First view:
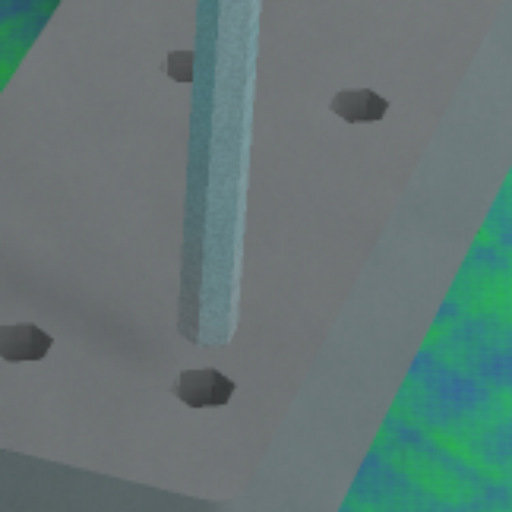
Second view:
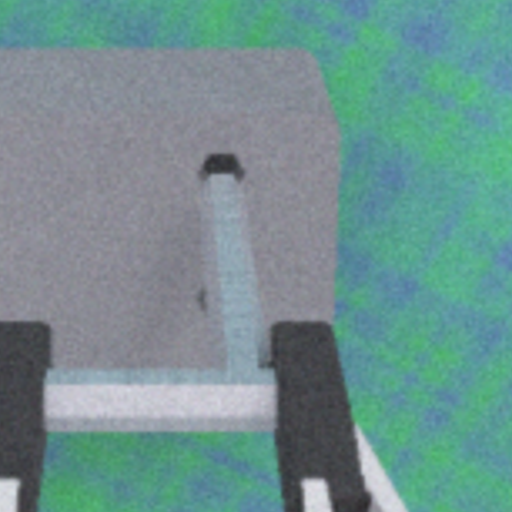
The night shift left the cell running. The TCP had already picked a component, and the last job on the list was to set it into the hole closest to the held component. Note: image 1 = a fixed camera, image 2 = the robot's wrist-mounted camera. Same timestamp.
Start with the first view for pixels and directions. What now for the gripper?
It's lined up and straight, so slide it straight in.
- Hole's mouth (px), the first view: (202, 387)
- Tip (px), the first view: (207, 332)
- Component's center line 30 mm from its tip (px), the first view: (226, 41)
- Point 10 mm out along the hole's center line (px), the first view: (208, 295)
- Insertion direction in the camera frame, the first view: [-0.03, 0.73, 0.68]
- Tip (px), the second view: (221, 191)
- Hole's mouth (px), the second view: (221, 173)
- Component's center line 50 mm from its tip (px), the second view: (244, 407)
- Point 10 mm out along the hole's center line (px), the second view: (224, 204)
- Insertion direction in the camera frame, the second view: [0.00, -0.30, 0.95]
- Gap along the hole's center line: 5.9 mm
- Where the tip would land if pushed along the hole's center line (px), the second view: (219, 173)
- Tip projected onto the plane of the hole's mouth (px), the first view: (203, 386)
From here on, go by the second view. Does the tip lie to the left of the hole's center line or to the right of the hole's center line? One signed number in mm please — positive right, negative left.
-0.2
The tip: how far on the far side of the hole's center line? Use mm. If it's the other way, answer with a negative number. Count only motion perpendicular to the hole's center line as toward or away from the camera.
0.0
